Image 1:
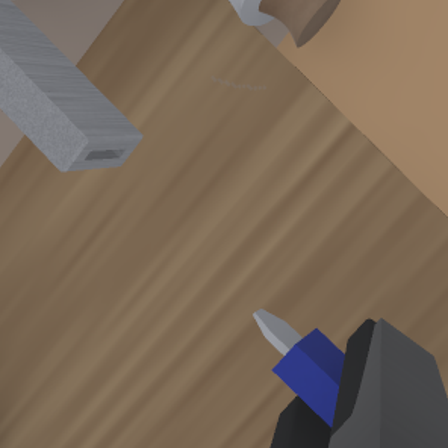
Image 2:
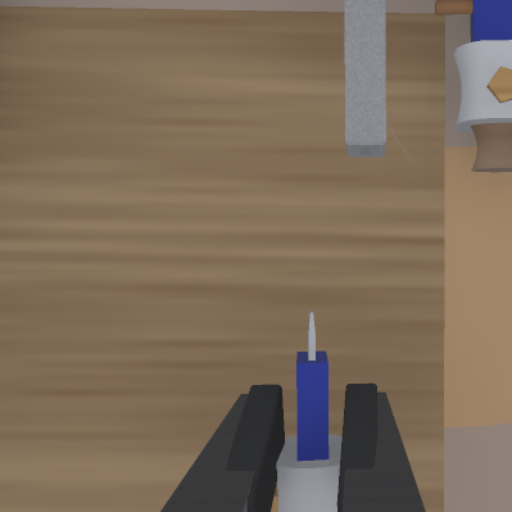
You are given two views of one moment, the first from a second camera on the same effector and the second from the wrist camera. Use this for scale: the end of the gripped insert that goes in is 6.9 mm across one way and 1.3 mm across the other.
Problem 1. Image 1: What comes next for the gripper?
Swing the gripped insert's rear end 2° left and 3° closer to the camera, pivoting on its tip. Twist it 6° counterclockwise, as seen from its rear end. Shift the gripped insert 20.8 mm closer to the camera. Then guide it straight in.

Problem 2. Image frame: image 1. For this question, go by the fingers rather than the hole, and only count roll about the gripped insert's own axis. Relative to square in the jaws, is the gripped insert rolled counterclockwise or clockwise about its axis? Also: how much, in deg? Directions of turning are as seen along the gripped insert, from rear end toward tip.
6° clockwise
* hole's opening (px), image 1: (105, 154)
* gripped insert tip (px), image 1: (257, 311)
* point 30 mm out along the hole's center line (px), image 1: (256, 310)
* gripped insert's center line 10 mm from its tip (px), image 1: (303, 355)
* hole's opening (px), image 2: (366, 151)
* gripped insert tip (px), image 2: (311, 311)
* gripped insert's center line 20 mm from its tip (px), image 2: (312, 421)
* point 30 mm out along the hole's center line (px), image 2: (366, 343)
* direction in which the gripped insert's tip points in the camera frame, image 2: [-0.01, -1.00, -0.02]
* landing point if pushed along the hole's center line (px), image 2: (311, 168)
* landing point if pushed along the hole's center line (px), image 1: (145, 196)

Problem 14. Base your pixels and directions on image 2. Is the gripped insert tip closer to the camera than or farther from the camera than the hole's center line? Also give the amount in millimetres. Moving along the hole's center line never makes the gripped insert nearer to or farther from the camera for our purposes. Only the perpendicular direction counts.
18.7 mm farther

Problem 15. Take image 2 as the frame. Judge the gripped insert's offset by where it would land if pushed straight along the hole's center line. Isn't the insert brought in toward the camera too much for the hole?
No
